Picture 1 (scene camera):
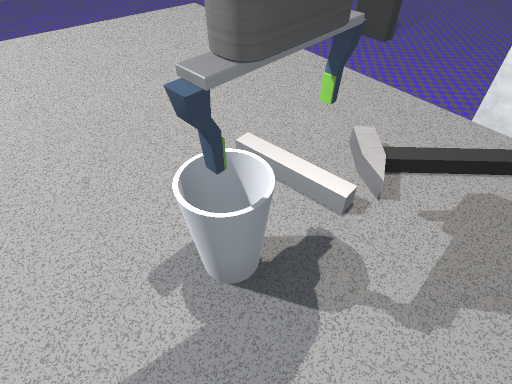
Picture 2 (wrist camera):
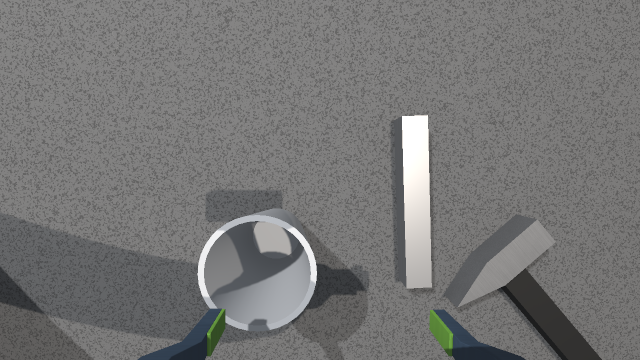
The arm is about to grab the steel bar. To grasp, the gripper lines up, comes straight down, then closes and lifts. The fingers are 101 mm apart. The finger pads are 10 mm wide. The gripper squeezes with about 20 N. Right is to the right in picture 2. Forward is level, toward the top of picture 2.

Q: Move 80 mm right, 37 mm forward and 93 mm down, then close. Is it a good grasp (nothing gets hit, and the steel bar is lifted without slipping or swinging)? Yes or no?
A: No

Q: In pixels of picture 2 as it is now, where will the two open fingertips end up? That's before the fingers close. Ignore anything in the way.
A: (358, 212) and (480, 214)
